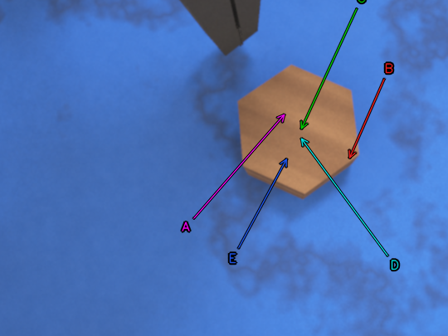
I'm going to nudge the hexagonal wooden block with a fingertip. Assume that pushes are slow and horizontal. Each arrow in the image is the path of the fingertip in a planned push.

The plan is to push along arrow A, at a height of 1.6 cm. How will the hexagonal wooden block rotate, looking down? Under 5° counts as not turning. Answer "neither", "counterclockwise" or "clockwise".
clockwise
